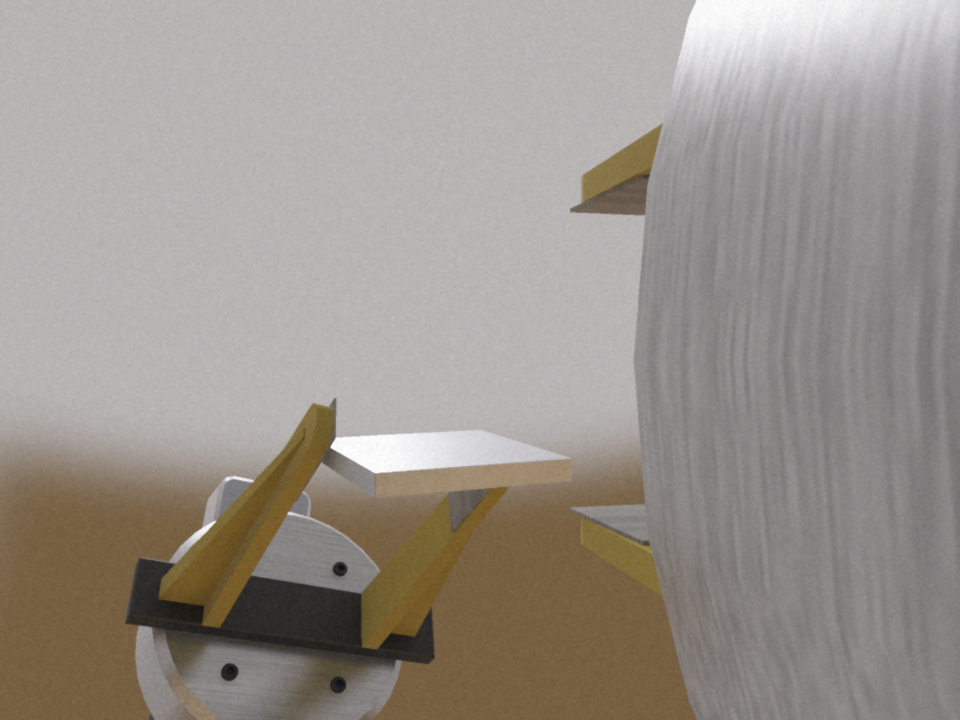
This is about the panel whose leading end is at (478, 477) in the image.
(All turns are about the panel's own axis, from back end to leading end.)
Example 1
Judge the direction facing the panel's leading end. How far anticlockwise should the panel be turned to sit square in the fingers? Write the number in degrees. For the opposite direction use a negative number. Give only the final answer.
-16
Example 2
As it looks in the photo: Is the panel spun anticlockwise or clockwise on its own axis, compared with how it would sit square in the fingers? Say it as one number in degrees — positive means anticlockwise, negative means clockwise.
16
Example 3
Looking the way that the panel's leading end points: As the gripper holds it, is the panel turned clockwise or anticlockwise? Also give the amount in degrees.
Clockwise, 16°
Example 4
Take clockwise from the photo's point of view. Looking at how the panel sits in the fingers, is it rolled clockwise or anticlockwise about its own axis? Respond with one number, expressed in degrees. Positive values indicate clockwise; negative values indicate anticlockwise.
-16
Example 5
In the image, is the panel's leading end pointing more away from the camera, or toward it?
Toward
